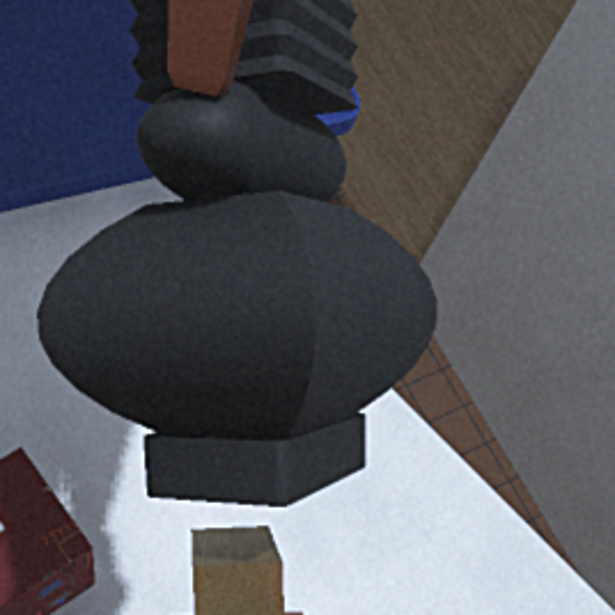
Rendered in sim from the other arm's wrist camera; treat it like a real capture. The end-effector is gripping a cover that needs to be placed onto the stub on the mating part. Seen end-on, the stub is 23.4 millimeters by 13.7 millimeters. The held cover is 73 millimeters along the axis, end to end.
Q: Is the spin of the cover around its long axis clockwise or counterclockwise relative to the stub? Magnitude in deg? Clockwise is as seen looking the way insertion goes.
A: clockwise, 31 degrees
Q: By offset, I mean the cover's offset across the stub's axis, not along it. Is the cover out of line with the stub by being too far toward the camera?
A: Yes
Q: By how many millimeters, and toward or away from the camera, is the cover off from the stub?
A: 4.5 mm toward the camera.
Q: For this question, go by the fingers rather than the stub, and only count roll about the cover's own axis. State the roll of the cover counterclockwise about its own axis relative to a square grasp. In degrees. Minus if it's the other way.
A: -14
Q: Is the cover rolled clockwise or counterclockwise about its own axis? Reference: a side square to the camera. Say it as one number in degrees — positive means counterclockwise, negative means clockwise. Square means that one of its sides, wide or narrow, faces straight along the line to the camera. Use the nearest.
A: -27
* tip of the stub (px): [233, 544]
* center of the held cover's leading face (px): [263, 481]
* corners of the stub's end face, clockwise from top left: [190, 529], [268, 525], [283, 562], [192, 566]
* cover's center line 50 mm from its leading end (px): [251, 138]
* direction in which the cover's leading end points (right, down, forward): [0.03, 0.98, 0.21]
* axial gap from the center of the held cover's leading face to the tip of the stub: 11.2 mm
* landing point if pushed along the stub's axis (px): [265, 551]
